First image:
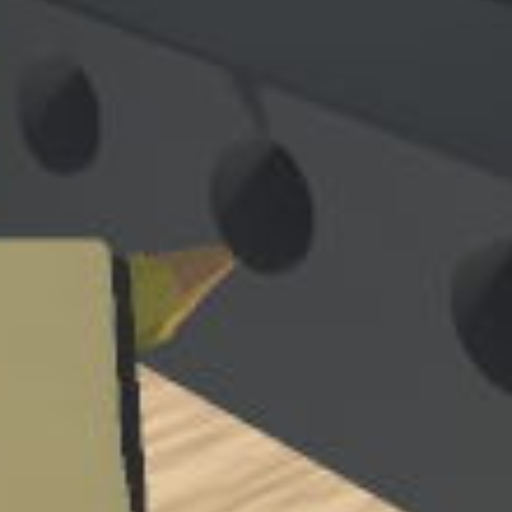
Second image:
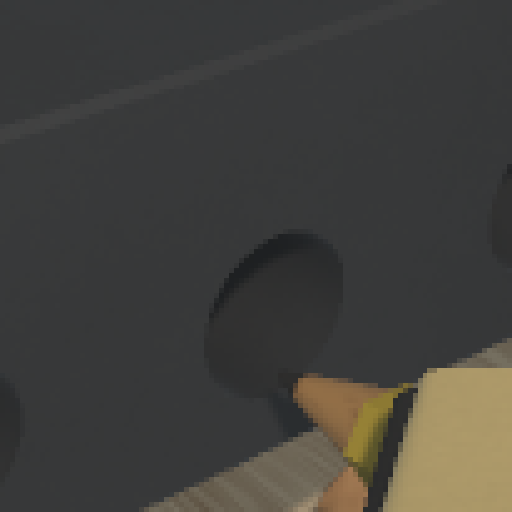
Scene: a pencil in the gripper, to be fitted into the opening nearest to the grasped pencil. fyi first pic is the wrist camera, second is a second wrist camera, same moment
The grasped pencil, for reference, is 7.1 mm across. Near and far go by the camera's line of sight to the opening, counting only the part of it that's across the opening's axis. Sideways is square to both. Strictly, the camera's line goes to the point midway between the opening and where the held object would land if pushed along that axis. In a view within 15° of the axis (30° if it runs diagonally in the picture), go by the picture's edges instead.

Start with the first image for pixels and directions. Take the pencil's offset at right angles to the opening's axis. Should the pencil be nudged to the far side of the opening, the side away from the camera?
Yes
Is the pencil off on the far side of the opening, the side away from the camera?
No
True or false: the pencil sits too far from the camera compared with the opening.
False
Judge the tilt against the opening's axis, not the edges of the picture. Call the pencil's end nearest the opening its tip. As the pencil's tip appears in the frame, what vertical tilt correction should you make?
Tip tilted down
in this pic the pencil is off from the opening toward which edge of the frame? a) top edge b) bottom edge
b
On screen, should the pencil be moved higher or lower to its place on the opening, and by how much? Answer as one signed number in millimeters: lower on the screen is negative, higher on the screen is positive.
+3.0 mm
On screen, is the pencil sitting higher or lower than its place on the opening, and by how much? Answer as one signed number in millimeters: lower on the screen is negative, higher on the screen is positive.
-3.0 mm
